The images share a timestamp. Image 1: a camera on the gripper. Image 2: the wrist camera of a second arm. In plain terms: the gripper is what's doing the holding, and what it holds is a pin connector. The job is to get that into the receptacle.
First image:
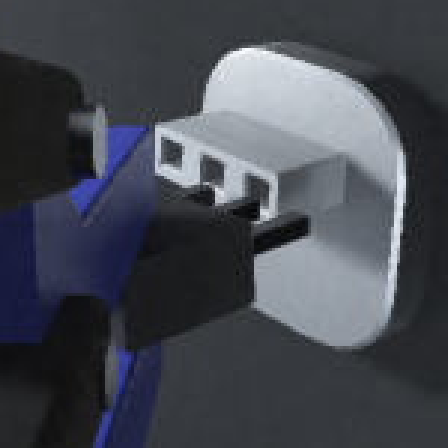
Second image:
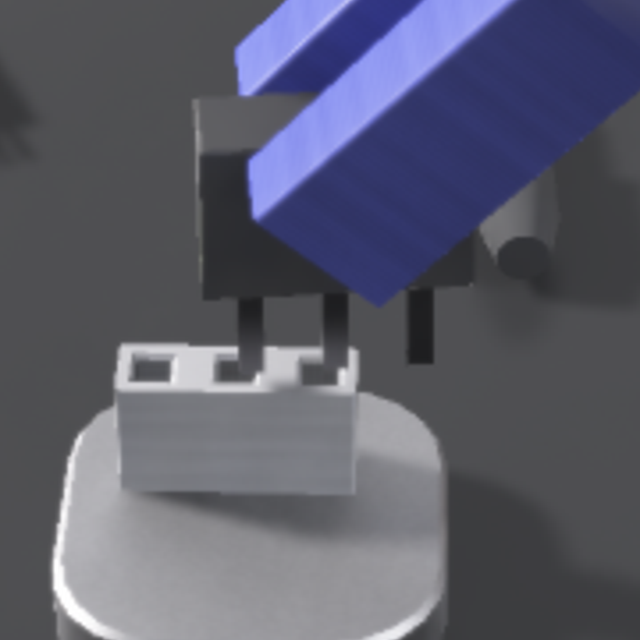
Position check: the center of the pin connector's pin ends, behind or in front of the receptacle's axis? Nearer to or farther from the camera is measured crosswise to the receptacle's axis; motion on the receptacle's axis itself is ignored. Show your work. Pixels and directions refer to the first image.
The first image: tip at [252, 208], receptacle at [212, 173]
The second image: tip at [335, 361], receptacle at [237, 369]
Let g be the gap along the axis, d the offset away from the first image's camera, and s the offset downward in the first image
s ≈ 5.5 mm
In the first image it looks -3.5 mm out along the axis: 0.77 g + 0.64 d - 0.02 s = -3.5
In the second image it looks 0.6 mm out along the axis: 0.78 g - 0.27 d - 0.56 s = 0.6
Solving: g = 2.0 mm, d = -7.7 mm
So: In front

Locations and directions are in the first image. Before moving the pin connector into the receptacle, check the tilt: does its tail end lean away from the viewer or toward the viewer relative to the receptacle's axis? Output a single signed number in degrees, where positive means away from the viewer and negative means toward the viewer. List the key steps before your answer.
If it were straight, the pin connector would be seen about 49° from end-on
It's seen about 50° from end-on
Its tail end leans 50 - 49 = 1° away from the viewer, so its tip points toward the viewer
So: 1

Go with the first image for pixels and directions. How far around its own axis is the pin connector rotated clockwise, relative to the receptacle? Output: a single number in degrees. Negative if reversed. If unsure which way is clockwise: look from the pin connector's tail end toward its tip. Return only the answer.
-6
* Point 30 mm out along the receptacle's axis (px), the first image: [6, 232]
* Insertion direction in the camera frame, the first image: [0.73, -0.15, 0.66]
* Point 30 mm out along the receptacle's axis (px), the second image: [233, 111]
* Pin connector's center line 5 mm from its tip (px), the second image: [335, 320]
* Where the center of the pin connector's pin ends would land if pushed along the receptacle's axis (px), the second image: [335, 377]
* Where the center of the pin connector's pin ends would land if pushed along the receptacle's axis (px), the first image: [264, 204]

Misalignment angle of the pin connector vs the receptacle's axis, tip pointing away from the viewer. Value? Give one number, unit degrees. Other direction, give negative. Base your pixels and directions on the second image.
1

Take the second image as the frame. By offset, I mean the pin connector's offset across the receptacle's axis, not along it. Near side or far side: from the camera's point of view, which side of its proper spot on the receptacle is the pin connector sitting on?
Near side

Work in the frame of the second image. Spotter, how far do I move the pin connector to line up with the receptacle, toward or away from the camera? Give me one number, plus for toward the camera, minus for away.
-1.4 mm
